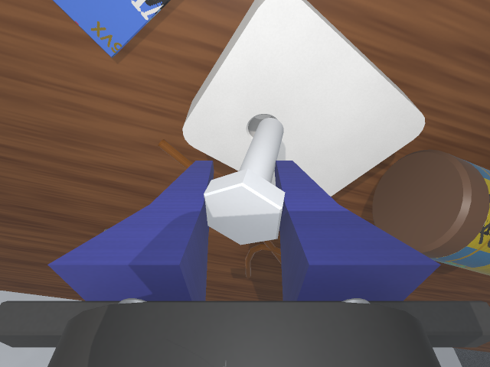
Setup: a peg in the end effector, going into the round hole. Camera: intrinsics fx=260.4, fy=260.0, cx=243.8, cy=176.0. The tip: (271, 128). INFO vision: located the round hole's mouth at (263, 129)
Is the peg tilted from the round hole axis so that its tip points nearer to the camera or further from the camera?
further

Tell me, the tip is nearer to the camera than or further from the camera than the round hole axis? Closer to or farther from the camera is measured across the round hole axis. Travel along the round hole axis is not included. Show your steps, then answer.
Tip at (271, 128), round hole at (263, 129)
Gap along the axis ≈ 8.9 mm
Pushed straight in, it lands at (270, 117)
Its miss has a component of 11.1 px nearer to the camera
Scale that way ≈ 1.89 px/mm
Offset = 11.1 / 1.89 = 5.9 mm
Answer: nearer

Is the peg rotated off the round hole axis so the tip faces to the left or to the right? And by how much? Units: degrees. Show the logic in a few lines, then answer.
Tip at (271, 128)
50 mm back along its center line: (243, 211)
If it were straight, that would be at (279, 228)
The difference has a component of 34.5 px to the left
At about 3.62 px/mm, that's 34.5 / 3.62 = 9.5 mm
Its back end leans asin(9.5 / 50) = 11° that way, so its tip points to the right
Answer: 11 deg right

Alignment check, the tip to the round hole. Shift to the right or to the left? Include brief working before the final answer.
Tip at (271, 128), round hole at (263, 129)
Gap along the axis ≈ 8.9 mm
Pushed straight in, it lands at (270, 117)
Its miss has a component of 7.4 px to the right
Scale that way ≈ 2.22 px/mm
Offset = 7.4 / 2.22 = 3.3 mm
Answer: left

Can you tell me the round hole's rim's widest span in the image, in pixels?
31

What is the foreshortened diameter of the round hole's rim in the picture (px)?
26

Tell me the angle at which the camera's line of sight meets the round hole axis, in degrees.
34

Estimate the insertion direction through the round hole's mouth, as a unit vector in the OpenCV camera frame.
[0.03, -0.70, 0.72]

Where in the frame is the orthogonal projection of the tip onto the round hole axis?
(264, 140)
